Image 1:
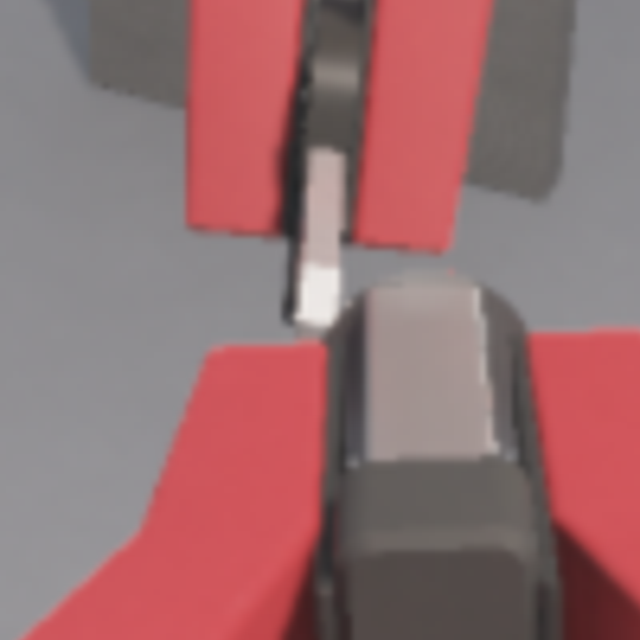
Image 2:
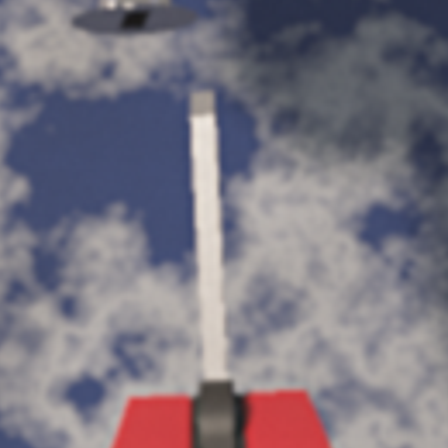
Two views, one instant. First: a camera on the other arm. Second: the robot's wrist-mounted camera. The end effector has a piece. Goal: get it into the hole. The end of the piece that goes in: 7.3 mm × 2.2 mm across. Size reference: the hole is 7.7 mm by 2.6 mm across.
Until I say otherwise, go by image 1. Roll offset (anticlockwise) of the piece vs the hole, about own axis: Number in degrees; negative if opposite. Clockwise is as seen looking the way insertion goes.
10

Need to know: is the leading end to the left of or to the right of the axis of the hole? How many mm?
Left, 6.8 mm

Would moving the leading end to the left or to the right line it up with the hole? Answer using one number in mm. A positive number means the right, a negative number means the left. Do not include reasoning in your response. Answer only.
6.8

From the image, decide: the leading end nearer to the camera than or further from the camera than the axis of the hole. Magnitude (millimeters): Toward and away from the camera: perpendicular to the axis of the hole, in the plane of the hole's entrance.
Further, 0.3 mm
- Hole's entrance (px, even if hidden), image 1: (427, 378)
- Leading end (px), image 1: (314, 339)
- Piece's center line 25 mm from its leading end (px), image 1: (319, 219)
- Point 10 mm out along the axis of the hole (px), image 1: (424, 323)
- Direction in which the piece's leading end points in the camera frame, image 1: [-0.03, 0.28, -0.96]
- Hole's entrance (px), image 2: (134, 19)
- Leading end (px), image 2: (202, 94)
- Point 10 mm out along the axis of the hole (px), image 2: (138, 115)
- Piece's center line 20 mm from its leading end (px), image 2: (212, 287)
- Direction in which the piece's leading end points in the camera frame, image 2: [-0.05, -1.00, 0.07]
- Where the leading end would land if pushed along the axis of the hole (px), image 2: (199, 18)
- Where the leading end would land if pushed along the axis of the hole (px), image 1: (311, 382)
